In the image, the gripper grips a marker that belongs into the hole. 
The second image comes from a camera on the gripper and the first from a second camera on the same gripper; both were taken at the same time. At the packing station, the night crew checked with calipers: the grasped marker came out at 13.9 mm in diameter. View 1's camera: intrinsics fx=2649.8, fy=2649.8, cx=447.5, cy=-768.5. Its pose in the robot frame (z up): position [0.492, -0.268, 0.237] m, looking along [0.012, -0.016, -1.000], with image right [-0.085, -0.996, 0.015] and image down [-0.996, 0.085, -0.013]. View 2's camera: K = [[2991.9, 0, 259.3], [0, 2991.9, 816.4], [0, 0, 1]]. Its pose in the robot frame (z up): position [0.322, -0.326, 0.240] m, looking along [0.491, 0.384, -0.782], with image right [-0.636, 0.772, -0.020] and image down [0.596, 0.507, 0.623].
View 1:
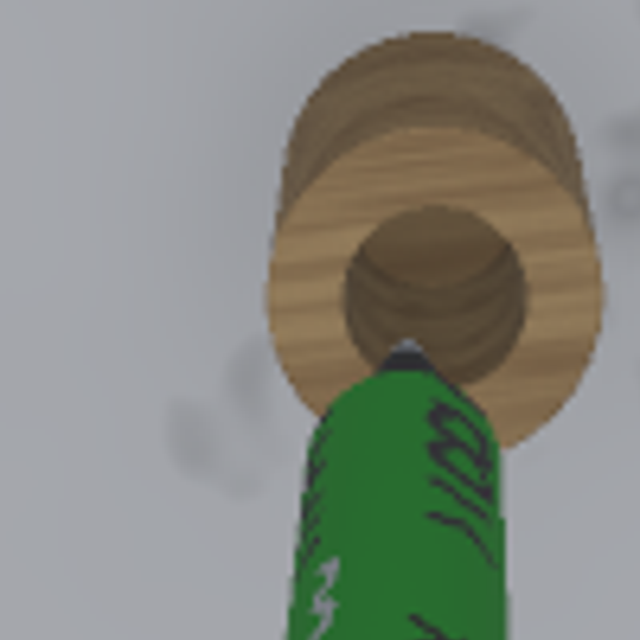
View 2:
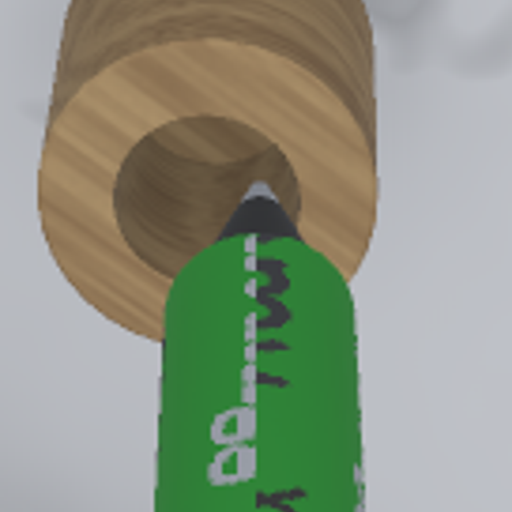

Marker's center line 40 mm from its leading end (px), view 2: (259, 462)
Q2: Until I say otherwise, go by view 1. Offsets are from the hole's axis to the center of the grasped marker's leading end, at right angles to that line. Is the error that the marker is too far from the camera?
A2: Yes
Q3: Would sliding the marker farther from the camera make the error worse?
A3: Yes
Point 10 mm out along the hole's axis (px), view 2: (202, 263)
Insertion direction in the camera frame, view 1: [-0.02, 0.01, 1.00]
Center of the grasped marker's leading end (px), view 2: (259, 190)
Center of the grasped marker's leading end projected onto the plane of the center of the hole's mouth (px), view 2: (259, 189)
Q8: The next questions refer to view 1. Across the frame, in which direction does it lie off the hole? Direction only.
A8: left
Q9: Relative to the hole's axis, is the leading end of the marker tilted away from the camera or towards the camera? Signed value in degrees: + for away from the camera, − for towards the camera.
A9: -1
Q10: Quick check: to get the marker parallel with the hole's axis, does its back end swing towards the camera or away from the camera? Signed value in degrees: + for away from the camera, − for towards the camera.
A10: -1
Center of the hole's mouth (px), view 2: (207, 202)
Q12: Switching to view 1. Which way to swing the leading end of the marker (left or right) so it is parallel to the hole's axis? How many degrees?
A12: Left, 1°
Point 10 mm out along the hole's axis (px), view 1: (436, 350)
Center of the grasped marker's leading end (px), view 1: (408, 347)
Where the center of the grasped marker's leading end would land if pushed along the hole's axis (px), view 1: (408, 346)
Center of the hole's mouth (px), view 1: (435, 298)
